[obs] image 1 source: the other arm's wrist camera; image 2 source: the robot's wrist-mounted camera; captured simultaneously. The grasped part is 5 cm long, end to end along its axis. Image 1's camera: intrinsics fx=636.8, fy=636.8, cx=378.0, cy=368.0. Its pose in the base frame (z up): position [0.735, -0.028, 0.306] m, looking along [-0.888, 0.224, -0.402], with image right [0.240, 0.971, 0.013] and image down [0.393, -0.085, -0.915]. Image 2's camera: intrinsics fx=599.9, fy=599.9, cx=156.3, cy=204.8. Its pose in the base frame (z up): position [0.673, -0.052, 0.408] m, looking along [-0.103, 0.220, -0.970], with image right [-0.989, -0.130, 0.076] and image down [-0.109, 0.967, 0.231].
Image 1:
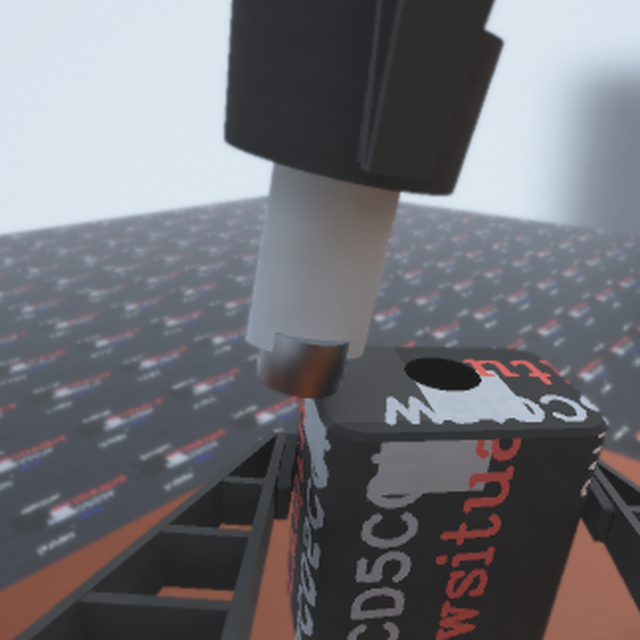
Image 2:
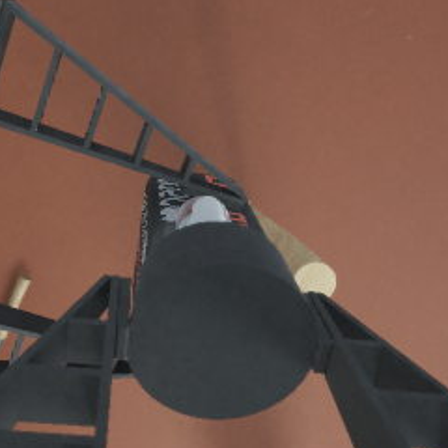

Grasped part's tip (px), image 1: (299, 378)
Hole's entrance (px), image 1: (442, 373)
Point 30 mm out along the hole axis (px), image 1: (473, 199)
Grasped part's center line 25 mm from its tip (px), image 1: (331, 216)
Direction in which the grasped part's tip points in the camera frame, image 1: [-0.22, 0.89, 0.39]
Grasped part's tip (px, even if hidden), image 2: (202, 219)
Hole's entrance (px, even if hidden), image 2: (213, 310)
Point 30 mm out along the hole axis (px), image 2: (228, 377)
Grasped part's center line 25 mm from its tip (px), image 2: (210, 271)
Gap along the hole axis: 2.8 mm
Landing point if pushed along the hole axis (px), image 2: (201, 215)
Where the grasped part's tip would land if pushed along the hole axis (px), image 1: (298, 395)

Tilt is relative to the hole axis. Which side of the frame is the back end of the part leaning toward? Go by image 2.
Left

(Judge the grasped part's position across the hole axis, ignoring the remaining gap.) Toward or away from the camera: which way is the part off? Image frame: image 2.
Toward the camera

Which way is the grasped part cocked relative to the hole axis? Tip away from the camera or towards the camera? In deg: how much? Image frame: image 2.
6° towards

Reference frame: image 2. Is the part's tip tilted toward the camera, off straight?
Yes.
